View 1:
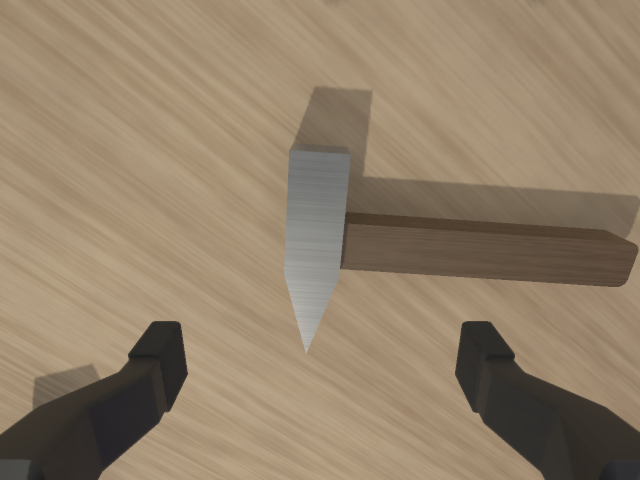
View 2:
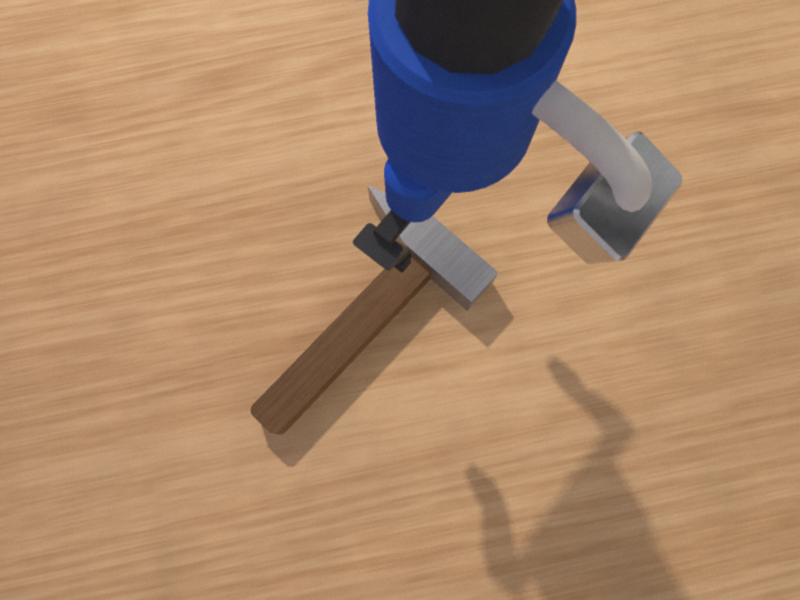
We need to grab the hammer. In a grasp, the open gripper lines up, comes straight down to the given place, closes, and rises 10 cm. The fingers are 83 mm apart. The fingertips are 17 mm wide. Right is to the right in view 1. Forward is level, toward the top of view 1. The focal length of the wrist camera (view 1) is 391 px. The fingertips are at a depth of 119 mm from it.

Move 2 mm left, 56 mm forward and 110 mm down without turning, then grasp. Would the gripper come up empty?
Yes

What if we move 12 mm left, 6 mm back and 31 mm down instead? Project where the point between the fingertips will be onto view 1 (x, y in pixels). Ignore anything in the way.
(290, 313)

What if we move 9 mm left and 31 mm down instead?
(297, 299)
